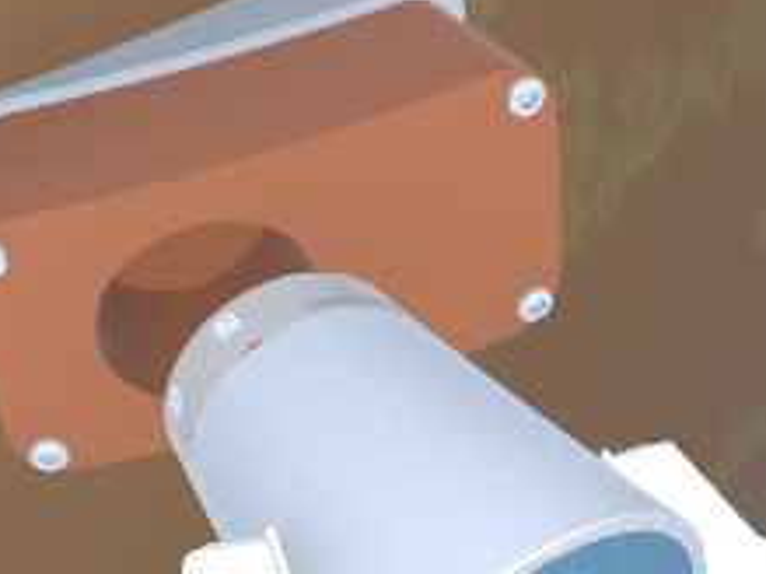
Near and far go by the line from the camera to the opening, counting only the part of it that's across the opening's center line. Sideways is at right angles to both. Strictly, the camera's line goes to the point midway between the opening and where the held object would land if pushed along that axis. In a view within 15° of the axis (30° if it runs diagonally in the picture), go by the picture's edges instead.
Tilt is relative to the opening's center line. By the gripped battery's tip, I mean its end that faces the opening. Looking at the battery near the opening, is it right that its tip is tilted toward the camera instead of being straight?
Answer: No

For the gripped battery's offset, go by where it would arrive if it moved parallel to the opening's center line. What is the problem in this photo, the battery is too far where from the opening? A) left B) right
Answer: B

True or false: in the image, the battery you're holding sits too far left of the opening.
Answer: False

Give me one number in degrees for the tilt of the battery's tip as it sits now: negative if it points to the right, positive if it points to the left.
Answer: +8°
